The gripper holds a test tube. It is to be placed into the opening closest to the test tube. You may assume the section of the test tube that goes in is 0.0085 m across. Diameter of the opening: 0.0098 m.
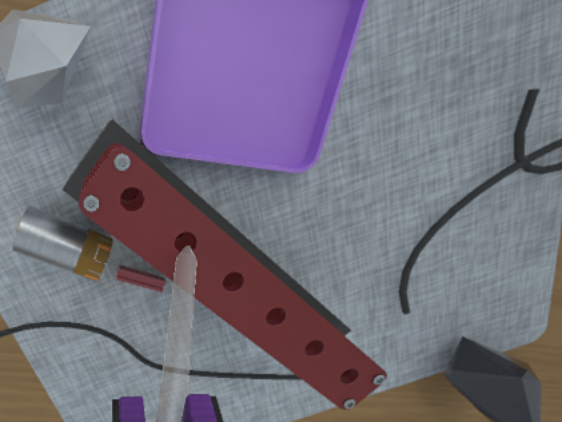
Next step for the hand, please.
Swing the test tube's tail end 13° right and 27° up in the image, pivoting on its tip. Shift the test tube 1 mm right. Then push it straight in.
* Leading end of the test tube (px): (187, 247)
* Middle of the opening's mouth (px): (185, 243)
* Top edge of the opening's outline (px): (186, 232)
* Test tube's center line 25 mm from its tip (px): (183, 293)
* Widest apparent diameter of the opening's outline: 23 px
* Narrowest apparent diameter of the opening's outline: 21 px
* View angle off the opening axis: 21°
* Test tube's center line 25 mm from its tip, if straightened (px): (202, 267)
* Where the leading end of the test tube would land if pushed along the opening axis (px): (184, 243)
